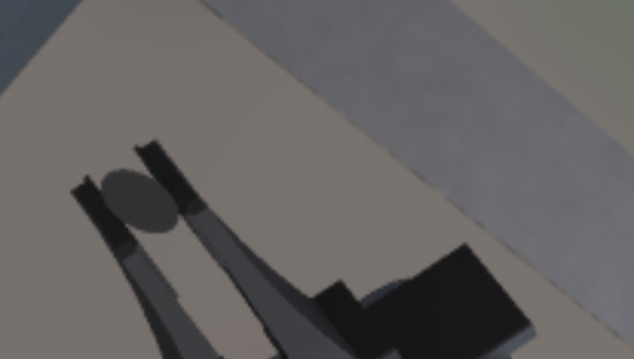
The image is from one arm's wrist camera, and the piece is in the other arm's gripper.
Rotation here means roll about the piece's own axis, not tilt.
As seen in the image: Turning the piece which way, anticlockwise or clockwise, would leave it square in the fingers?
Clockwise
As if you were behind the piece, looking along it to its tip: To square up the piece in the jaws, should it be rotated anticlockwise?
Yes
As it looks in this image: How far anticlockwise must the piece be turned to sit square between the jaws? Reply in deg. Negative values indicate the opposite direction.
-21
